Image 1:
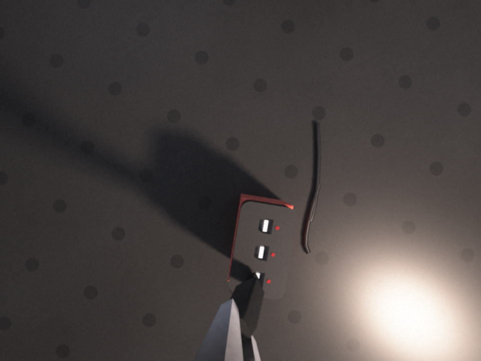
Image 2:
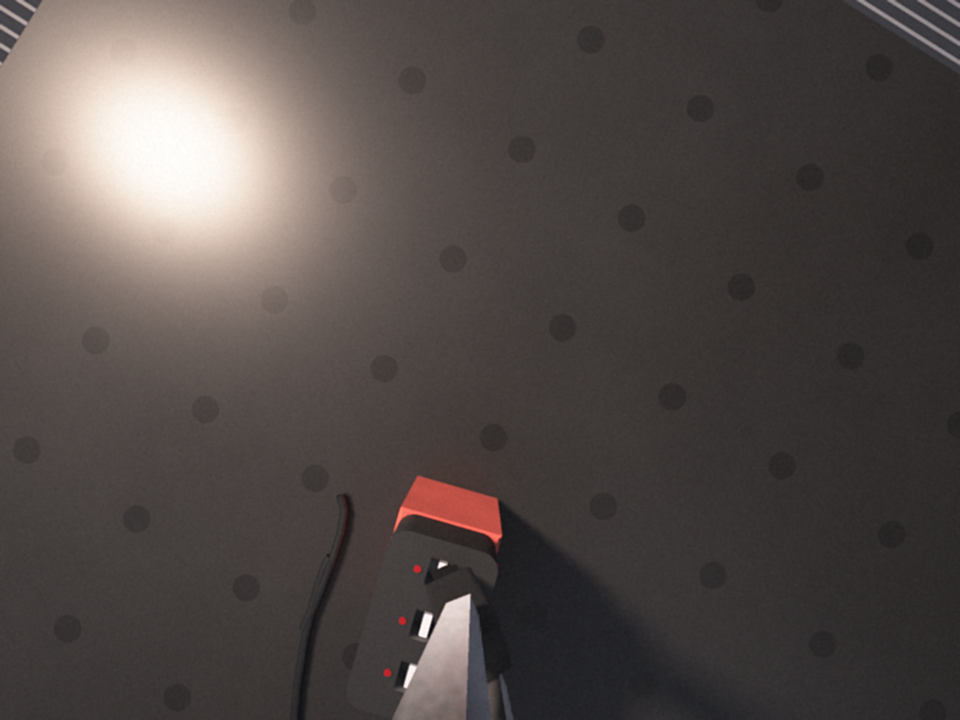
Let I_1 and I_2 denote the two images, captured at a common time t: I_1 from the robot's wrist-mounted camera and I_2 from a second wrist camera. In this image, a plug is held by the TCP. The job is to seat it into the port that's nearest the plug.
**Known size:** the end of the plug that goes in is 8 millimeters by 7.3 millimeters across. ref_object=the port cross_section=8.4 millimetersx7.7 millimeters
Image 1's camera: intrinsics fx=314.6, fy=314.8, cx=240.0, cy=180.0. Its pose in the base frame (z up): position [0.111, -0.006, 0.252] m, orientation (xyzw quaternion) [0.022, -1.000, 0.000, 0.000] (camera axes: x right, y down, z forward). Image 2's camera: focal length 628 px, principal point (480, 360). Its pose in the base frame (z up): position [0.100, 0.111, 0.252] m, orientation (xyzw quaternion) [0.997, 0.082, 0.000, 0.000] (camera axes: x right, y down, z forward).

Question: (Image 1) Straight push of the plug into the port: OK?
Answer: No. Tilt the plug's tail end 10° right and 2° closer to the camera, pivoting on its leading end. Roll it 37° clockwise, as seen from its tail end. Move the plug 2.4 mm right. Then slide it straight in.
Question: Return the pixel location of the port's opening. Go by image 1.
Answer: (257, 279)
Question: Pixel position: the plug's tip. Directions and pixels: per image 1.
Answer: (253, 281)
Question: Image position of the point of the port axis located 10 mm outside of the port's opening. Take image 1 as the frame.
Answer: (258, 285)
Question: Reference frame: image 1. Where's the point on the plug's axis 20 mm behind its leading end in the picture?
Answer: (247, 296)
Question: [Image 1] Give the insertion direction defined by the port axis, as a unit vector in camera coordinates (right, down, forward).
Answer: [0.00, 0.00, 1.00]
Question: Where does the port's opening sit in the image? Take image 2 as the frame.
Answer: (440, 575)
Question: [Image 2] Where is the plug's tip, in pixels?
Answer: (448, 579)
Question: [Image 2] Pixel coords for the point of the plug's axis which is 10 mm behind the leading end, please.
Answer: (452, 590)
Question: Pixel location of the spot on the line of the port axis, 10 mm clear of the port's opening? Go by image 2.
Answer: (437, 588)
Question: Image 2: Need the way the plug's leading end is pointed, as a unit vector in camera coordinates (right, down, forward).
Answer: [-0.17, 0.04, 0.98]
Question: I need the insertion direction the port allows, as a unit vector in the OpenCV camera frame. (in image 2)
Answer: [0.00, 0.00, 1.00]
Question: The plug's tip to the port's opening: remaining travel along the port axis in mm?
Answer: 2.6 mm
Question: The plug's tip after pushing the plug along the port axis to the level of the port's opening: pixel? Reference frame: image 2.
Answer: (448, 575)
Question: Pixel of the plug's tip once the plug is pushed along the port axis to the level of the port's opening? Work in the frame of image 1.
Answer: (252, 279)
